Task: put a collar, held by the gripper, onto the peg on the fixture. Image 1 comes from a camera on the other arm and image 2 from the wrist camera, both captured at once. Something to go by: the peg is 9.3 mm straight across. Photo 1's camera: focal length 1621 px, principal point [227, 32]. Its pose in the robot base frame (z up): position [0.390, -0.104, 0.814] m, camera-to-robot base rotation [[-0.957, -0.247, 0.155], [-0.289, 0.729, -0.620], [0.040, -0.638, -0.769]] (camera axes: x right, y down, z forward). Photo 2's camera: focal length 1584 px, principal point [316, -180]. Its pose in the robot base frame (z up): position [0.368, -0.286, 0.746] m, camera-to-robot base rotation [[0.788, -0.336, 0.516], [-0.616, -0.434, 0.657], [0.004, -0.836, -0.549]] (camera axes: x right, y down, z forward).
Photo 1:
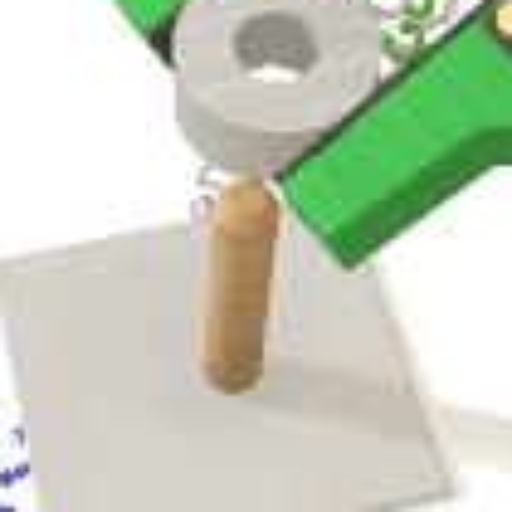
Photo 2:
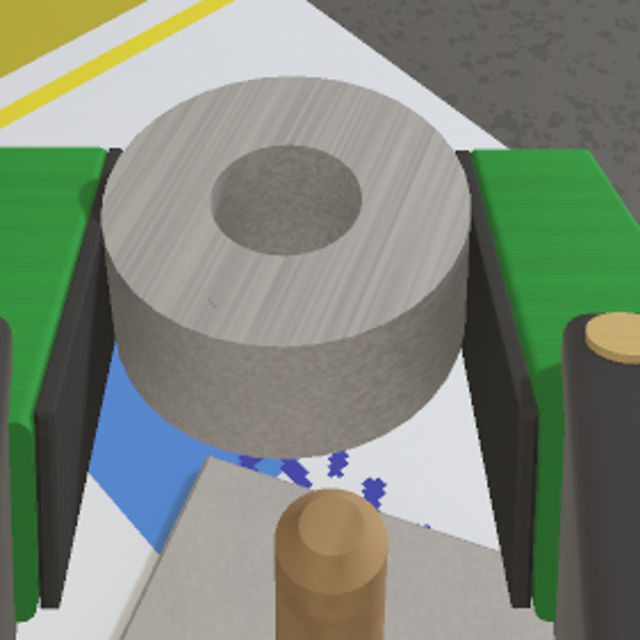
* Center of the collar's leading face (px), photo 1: [272, 99]
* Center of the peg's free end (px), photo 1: [246, 199]
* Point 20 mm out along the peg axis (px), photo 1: [254, 112]
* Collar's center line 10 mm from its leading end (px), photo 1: [276, 51]
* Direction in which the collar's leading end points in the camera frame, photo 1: [-0.03, 0.61, 0.79]
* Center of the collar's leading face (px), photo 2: [290, 310]
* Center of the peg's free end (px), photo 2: [331, 525]
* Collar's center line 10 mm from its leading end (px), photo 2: [286, 209]
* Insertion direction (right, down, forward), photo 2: [0.00, 0.84, 0.55]
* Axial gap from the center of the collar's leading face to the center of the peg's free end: 26.2 mm
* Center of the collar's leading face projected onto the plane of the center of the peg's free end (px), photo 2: [291, 525]
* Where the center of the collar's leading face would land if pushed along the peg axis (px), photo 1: [260, 215]
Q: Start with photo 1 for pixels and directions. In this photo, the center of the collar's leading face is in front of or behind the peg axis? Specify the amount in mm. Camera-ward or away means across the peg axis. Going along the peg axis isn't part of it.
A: 2.4 mm in front
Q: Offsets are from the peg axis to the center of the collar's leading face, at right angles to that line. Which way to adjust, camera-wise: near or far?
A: Far.
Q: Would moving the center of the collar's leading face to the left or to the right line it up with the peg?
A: Left
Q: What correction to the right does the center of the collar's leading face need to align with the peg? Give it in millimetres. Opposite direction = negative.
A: -2.1
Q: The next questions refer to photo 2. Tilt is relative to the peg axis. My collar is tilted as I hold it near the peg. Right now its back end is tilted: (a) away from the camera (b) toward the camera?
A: a
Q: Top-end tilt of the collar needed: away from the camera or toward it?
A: The top end needs tilting 2° toward the camera.
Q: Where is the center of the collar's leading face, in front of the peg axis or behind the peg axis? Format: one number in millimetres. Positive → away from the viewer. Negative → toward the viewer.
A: -0.1
